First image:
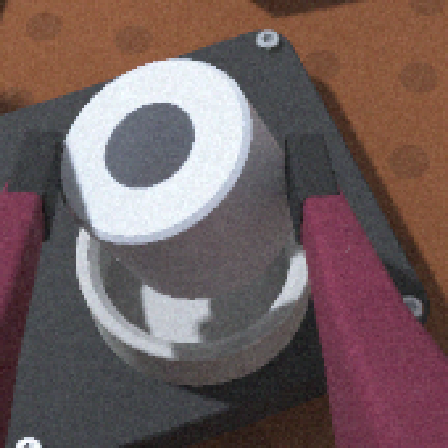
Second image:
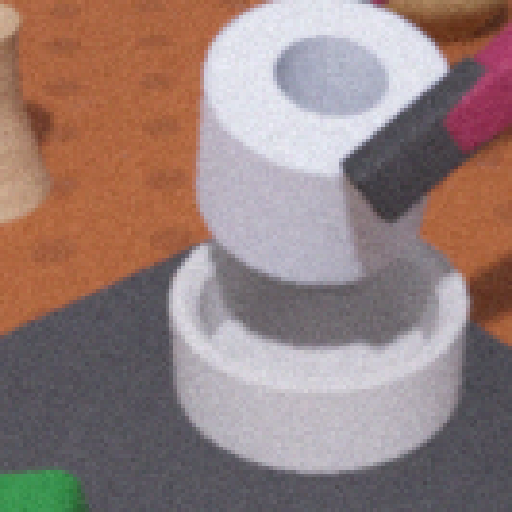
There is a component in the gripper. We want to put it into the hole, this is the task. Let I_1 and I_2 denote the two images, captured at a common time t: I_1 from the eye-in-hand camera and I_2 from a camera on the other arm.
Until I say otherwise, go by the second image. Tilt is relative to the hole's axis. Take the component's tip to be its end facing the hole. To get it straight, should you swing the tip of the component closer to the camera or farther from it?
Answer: closer

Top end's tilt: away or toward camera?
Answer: toward

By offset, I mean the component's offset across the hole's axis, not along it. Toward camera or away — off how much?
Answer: 4 mm away from the camera.

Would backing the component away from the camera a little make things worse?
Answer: Yes

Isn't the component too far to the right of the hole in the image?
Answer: No

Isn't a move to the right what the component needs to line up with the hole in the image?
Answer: Yes
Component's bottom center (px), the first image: (206, 210)
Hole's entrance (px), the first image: (193, 249)
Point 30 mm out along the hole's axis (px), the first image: (181, 179)
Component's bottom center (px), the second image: (311, 190)
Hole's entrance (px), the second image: (318, 290)
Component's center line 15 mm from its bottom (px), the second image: (322, 127)
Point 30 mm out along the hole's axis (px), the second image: (320, 132)
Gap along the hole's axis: 0.017 m
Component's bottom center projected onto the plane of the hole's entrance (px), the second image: (311, 278)
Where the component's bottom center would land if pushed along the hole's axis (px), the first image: (211, 249)

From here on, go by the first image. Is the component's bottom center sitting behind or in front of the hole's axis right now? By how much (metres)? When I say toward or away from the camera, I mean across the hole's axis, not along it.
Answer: 0.001 m in front
